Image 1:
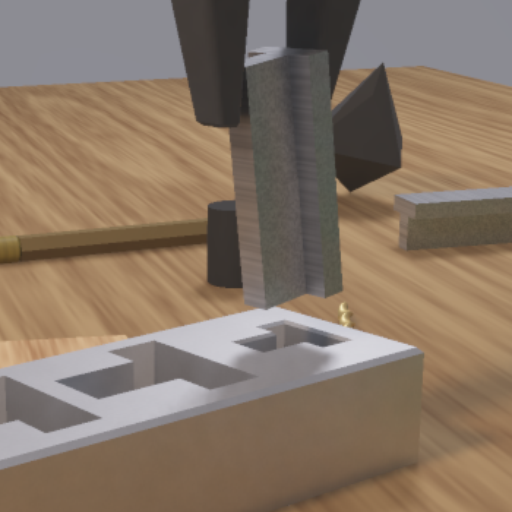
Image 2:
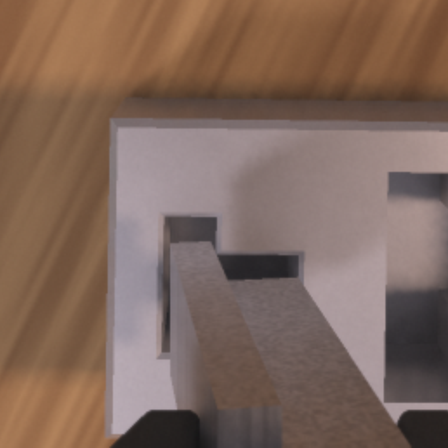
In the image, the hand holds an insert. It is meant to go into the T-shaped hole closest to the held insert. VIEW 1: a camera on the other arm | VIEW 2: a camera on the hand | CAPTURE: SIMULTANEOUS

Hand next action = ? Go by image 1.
Swing the insert's tail end 5° right and 5° away from the camera, pivoting on its tip. Then slide it straight in.
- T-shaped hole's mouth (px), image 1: (283,338)
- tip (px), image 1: (284,295)
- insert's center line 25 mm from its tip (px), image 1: (276,189)
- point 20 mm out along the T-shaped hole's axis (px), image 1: (285,253)
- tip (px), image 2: (234,304)
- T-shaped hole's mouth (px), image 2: (230,286)
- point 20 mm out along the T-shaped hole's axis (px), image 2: (232,332)
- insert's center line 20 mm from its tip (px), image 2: (257,358)
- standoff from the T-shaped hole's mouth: 1.0 cm
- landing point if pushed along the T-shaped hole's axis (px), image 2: (233,282)
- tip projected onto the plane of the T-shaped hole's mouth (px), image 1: (283,338)
